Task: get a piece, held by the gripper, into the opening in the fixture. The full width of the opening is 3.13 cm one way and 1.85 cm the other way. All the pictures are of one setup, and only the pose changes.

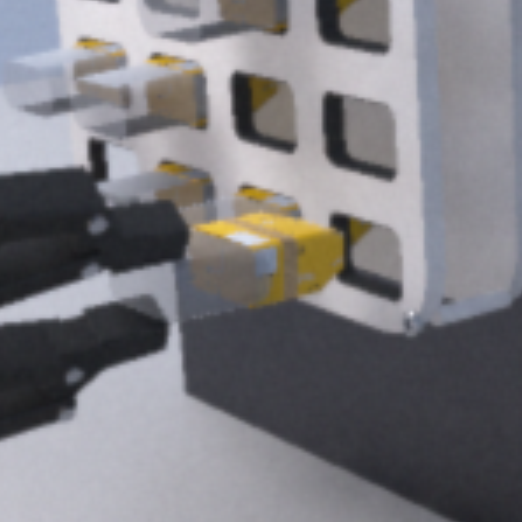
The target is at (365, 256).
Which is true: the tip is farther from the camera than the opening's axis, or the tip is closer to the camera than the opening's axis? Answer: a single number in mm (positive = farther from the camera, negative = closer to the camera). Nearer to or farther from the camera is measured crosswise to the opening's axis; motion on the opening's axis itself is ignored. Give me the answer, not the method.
0.9
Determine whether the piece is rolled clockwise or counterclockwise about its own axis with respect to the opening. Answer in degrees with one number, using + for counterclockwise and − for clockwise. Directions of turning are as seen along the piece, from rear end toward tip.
-2
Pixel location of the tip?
(322, 244)
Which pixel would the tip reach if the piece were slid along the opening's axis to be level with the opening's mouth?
(358, 235)
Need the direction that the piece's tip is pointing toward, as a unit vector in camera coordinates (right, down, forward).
[0.86, -0.23, 0.45]

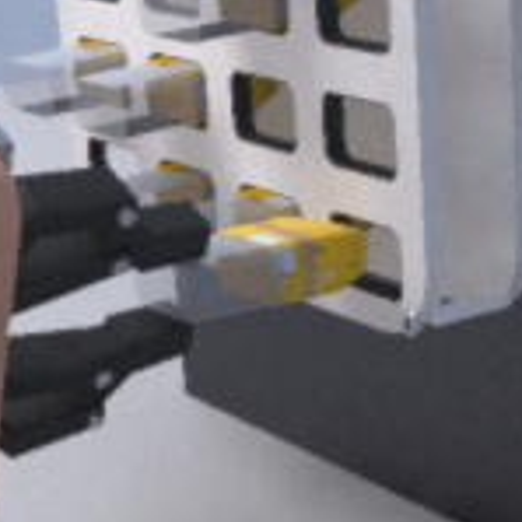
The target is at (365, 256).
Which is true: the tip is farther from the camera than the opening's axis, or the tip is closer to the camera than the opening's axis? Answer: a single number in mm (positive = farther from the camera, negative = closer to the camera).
4.8
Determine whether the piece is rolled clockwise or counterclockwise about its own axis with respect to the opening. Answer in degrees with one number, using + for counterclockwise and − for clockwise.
2
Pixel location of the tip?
(349, 245)
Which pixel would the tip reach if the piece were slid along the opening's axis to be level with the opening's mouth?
(352, 244)
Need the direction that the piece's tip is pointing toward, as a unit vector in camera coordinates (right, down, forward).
[0.91, -0.22, 0.36]

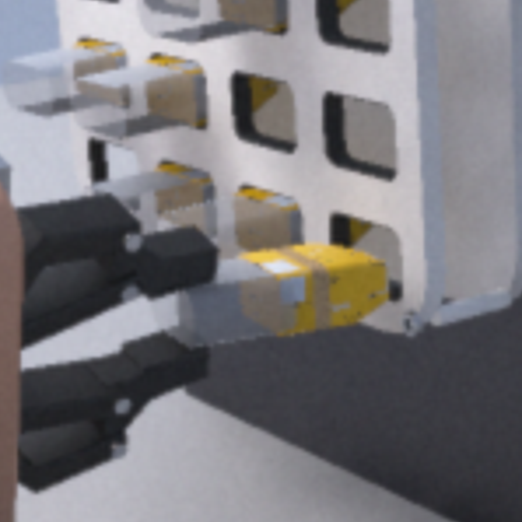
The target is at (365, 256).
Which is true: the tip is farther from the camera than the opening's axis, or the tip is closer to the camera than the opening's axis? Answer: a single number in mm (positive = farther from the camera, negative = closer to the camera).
-6.6
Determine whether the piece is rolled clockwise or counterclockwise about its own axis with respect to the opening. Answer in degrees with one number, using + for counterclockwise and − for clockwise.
2
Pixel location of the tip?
(374, 275)
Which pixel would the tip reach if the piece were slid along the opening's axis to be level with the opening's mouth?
(383, 273)
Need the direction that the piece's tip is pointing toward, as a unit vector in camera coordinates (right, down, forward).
[0.96, -0.18, 0.23]

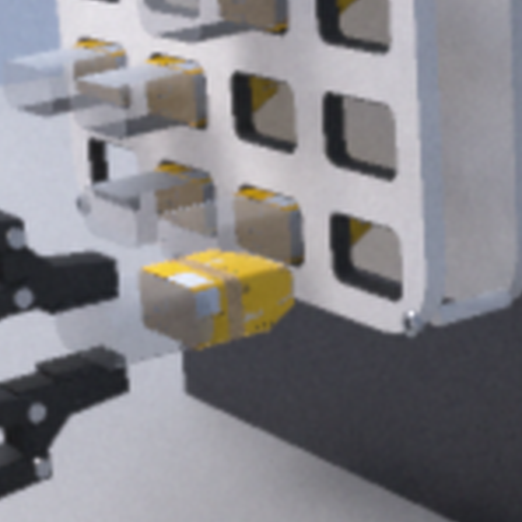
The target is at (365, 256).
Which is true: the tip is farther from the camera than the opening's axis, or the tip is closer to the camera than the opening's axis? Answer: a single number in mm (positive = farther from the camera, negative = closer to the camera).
0.0
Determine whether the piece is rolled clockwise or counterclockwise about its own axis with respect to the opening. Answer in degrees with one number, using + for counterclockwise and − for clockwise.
0
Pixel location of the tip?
(274, 280)
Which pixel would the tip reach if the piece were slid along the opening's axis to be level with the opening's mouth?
(365, 256)
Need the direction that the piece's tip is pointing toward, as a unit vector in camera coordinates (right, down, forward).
[0.89, -0.26, 0.39]

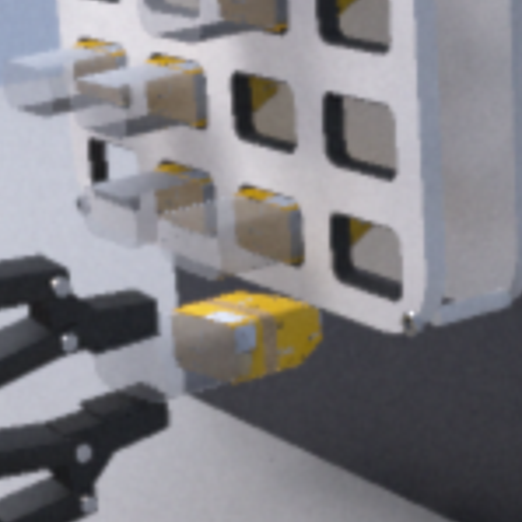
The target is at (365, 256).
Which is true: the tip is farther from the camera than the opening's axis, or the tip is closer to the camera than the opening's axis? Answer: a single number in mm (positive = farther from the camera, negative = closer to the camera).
20.9
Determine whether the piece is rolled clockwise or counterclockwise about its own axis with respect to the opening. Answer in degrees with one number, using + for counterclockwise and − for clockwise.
3
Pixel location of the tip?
(299, 319)
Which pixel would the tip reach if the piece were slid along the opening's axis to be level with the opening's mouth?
(335, 309)
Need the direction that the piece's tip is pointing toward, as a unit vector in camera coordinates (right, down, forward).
[0.85, -0.26, 0.46]

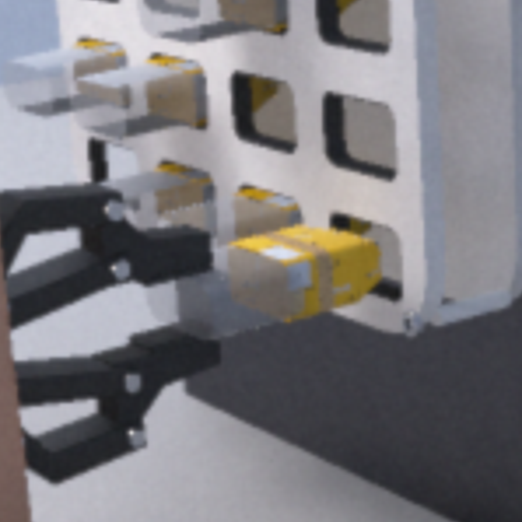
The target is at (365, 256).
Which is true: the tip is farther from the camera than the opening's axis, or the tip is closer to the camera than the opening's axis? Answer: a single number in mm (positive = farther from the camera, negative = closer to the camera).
-0.5
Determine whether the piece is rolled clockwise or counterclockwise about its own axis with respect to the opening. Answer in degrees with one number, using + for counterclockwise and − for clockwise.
0
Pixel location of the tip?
(361, 255)
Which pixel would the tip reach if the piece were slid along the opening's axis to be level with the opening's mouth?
(365, 254)
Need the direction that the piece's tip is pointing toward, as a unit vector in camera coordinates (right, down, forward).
[0.89, -0.26, 0.39]

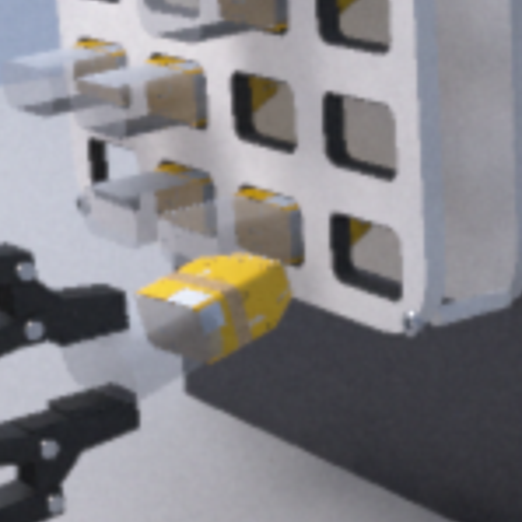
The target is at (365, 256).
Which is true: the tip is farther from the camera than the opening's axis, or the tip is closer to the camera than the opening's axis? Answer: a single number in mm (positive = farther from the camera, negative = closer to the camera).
5.8
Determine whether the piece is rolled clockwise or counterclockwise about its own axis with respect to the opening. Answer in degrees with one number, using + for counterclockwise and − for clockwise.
1
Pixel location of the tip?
(267, 275)
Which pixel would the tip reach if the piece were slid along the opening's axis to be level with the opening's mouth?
(352, 253)
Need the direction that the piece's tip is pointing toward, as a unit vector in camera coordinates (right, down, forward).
[0.80, -0.46, 0.38]

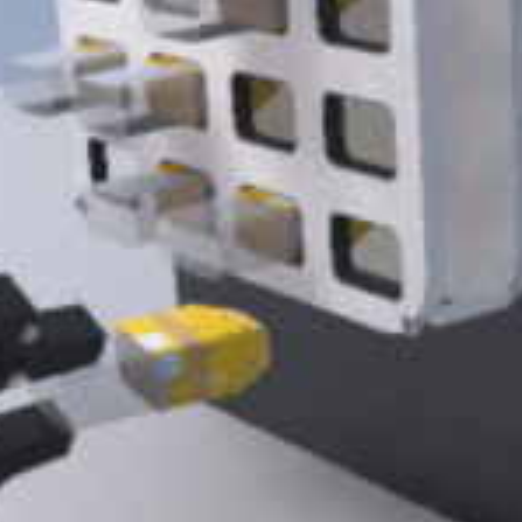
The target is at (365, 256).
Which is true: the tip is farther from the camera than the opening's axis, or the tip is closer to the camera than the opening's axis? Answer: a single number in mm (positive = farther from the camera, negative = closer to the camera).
-8.9
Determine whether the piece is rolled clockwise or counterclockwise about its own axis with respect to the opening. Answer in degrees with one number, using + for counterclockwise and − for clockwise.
-1
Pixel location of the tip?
(253, 338)
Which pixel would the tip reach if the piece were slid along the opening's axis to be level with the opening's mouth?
(395, 299)
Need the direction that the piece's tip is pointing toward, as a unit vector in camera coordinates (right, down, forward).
[0.94, -0.24, 0.24]
